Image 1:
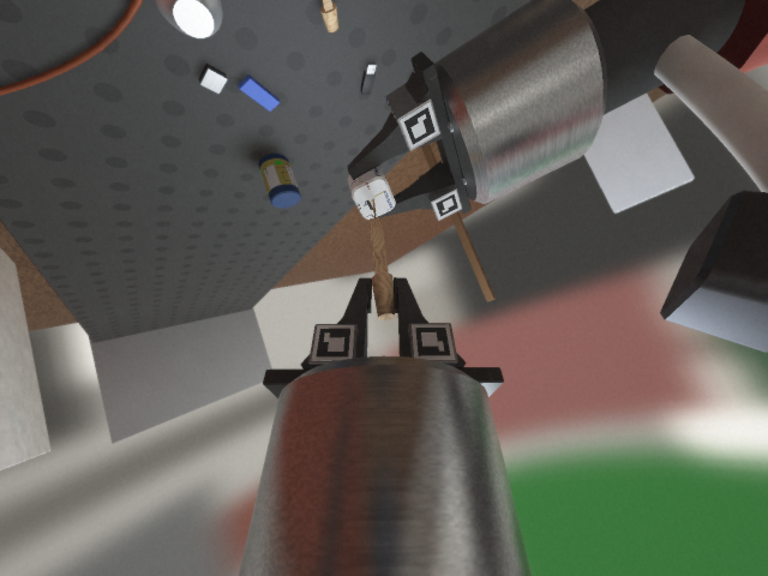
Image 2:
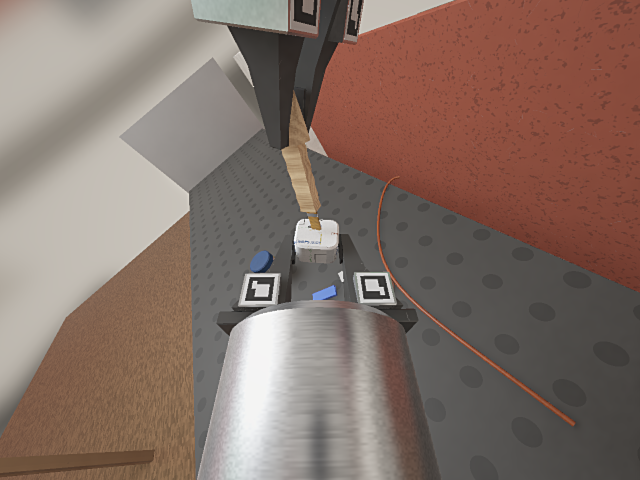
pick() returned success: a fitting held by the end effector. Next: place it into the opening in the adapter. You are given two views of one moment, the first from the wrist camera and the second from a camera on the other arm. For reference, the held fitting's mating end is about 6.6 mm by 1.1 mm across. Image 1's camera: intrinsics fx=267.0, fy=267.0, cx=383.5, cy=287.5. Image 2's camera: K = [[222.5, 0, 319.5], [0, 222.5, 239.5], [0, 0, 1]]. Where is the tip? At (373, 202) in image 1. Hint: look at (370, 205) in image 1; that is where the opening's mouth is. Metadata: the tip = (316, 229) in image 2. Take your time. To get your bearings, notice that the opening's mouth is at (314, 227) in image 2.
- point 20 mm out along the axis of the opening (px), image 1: (377, 226)
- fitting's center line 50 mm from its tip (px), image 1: (382, 280)
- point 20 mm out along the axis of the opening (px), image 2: (313, 202)
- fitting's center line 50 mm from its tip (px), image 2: (291, 140)
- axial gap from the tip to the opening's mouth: 1.3 mm
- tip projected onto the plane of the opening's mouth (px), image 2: (316, 230)
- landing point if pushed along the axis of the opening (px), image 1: (373, 201)
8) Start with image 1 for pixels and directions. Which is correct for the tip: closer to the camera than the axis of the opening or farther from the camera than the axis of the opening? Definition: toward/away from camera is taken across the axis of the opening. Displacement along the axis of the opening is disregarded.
closer
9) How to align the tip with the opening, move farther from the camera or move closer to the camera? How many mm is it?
farther, 2.0 mm
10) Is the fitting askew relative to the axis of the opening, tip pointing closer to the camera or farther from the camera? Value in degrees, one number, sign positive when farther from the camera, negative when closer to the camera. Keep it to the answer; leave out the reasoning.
-15
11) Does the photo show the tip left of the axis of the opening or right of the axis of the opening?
right
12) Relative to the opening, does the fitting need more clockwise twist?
No.
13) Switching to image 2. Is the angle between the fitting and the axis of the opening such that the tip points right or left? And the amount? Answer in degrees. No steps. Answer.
right, 12°
